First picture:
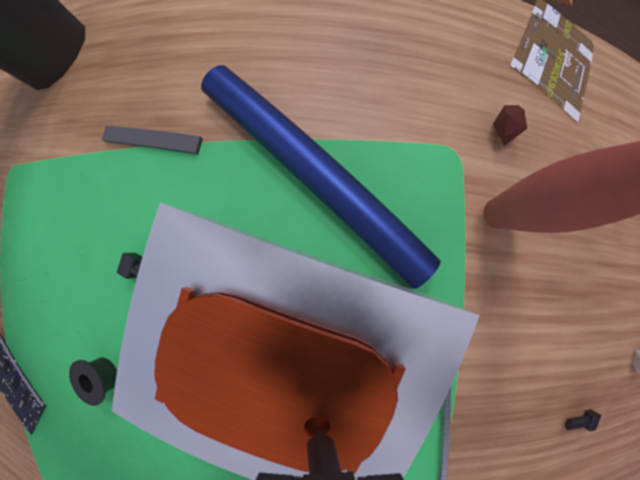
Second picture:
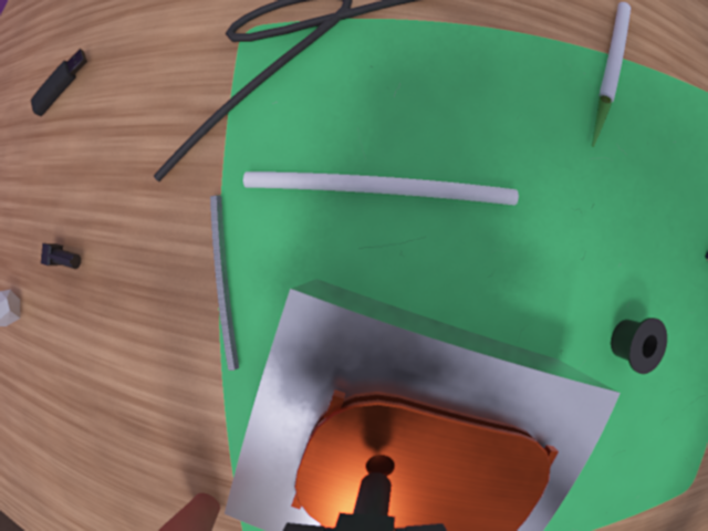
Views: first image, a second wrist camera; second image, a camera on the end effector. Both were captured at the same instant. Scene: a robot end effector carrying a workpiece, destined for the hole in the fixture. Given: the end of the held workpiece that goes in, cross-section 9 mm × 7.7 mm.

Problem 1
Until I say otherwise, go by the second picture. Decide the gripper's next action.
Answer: Swing the workpiece's rear end 6° right, pivoting on its tip. Turn it 19° clockwise, as seen from its rear end. Move the workpiece 1 mm right. Then push it straight in.

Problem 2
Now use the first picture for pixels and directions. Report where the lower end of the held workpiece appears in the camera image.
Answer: (320, 445)

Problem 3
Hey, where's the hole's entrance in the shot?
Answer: (317, 427)

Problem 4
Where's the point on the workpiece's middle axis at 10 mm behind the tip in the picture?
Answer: (324, 467)

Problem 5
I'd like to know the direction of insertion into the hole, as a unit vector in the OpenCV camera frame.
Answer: [0.01, 0.07, 1.00]

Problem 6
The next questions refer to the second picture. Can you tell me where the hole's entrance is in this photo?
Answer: (380, 466)

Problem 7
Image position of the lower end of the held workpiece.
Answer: (376, 484)

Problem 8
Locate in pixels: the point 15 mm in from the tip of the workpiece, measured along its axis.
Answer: (368, 522)

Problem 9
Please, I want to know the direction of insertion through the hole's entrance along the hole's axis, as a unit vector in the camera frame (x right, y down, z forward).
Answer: [0.03, 0.01, 1.00]

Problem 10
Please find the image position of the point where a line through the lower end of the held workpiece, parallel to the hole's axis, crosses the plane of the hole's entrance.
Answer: (375, 465)

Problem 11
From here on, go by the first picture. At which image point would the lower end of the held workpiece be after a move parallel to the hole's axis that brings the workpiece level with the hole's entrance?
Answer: (321, 428)
